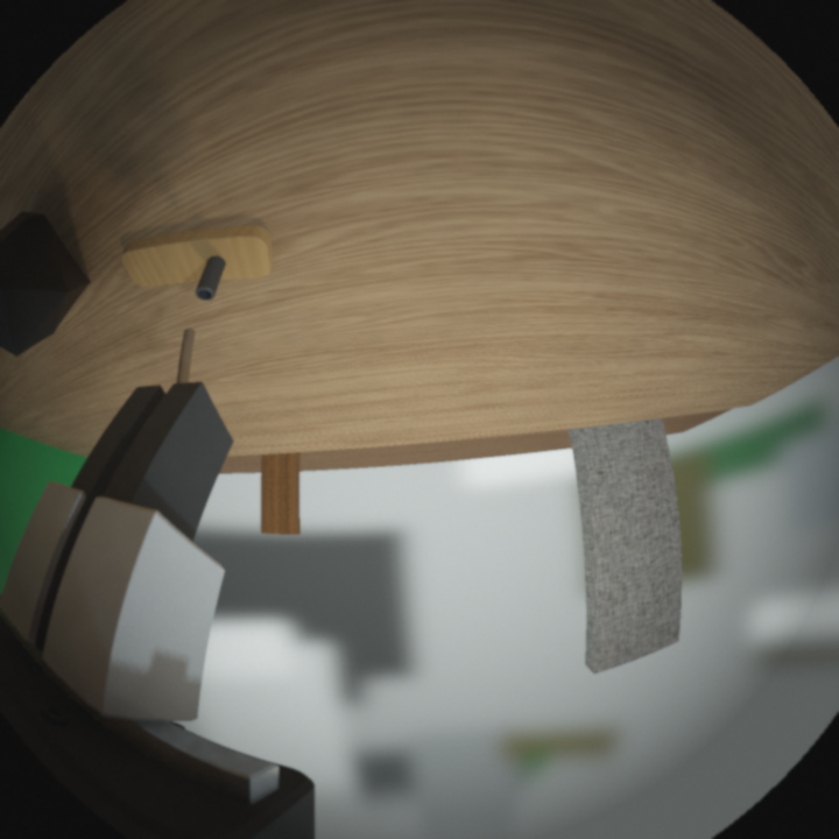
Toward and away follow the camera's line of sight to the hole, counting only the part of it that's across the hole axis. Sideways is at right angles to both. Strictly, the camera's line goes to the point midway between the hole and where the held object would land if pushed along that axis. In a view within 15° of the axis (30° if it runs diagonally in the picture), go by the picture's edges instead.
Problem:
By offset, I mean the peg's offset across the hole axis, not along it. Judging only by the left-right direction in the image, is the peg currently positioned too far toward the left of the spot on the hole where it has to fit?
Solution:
Yes

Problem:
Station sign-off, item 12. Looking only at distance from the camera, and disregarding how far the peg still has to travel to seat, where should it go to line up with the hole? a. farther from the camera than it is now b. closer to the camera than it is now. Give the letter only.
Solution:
b

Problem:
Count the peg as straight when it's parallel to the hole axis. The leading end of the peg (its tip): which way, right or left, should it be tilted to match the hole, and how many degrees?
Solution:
Right, 5°

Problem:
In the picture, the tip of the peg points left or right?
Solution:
left
